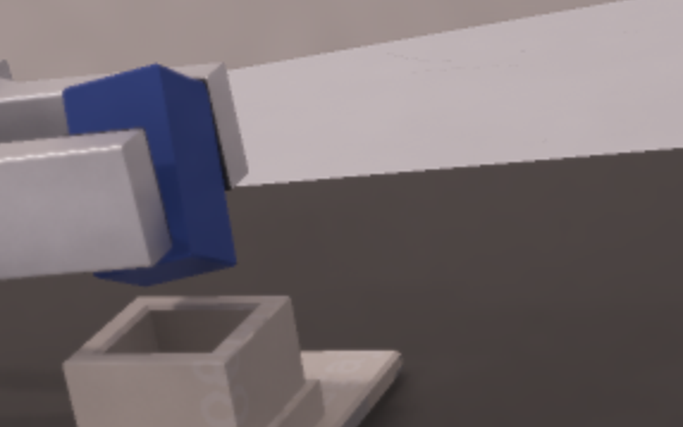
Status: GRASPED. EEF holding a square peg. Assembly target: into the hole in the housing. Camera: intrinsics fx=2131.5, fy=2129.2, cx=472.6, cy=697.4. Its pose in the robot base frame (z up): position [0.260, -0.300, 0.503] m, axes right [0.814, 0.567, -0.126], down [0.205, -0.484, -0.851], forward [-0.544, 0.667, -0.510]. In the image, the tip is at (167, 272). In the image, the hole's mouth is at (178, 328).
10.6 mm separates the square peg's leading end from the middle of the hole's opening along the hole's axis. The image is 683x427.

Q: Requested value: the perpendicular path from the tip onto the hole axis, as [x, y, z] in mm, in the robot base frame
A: [-0.1, 0.0, 0.0]
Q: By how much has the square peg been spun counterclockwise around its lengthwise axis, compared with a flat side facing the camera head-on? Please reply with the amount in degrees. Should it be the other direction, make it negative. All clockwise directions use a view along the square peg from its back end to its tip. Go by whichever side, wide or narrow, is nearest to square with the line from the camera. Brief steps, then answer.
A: Across its tip, its midline runs from (122, 282) to (212, 262)
Square to the camera, that would run from (116, 280) to (217, 265)
So it's rolled about 25° clockwise
So: -25
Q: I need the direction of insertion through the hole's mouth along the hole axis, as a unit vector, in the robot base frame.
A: [0.00, 0.00, -1.00]
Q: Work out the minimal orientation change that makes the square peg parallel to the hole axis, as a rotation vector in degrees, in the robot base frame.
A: [21, 19, 0]
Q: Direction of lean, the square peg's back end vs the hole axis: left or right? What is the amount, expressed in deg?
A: Right, 2°
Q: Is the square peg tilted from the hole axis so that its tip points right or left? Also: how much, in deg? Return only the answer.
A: Left, 2°
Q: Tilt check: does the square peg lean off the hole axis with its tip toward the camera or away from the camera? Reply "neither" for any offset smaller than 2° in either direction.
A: Toward
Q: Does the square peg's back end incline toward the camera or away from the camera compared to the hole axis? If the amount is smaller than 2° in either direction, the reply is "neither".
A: Away
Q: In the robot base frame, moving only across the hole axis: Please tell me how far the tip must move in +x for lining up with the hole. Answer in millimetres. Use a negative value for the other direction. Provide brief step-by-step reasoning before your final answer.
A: Move right ≈ -0.1 mm, along [0.70, 0.72, 0.00]
Move away from the camera ≈ 0.1 mm, along [-0.72, 0.70, 0.00]
x: -0.1 × 0.7 + 0.1 × -0.72 = -0.1 mm
So: -0.1
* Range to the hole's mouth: 39.6 cm
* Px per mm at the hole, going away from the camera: 1.9
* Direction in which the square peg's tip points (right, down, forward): [0.17, 0.99, 0.05]
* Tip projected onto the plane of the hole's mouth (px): (178, 328)
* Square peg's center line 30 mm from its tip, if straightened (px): (132, 106)
